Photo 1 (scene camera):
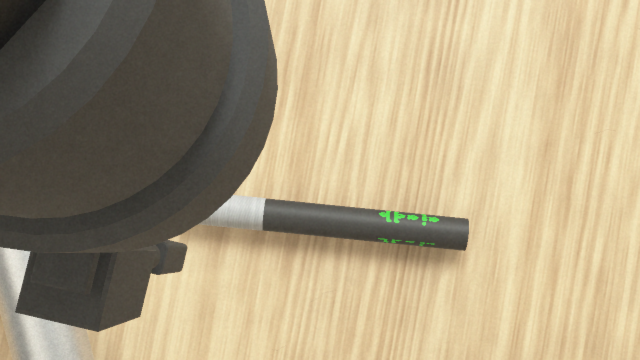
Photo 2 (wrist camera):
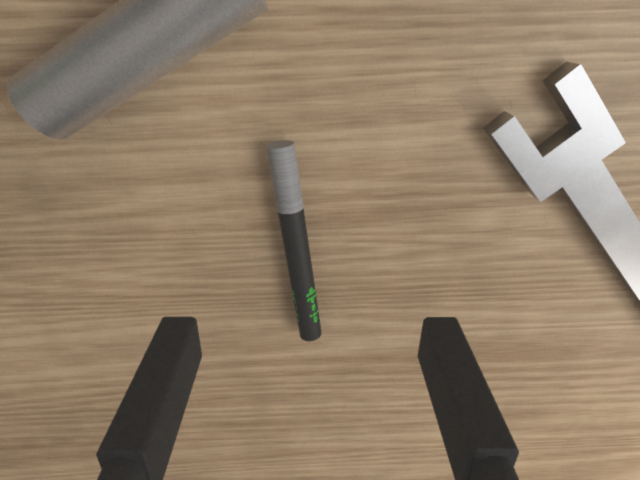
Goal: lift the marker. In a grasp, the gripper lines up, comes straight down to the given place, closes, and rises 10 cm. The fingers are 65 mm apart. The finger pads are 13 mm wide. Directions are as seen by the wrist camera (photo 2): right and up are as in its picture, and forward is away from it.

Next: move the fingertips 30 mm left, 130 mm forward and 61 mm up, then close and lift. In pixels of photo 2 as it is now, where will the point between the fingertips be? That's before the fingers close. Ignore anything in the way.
(265, 185)

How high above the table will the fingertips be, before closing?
6 mm

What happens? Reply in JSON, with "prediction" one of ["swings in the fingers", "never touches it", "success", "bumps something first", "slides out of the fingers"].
{"prediction": "success"}

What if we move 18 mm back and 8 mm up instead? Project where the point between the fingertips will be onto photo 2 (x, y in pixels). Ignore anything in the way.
(308, 323)

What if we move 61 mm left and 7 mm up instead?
(104, 313)

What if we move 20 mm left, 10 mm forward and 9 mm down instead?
(248, 359)

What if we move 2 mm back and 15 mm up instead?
(310, 286)

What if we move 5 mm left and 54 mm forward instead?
(301, 308)

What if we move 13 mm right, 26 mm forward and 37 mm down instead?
(347, 423)

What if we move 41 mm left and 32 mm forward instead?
(201, 317)

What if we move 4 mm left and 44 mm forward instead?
(301, 312)
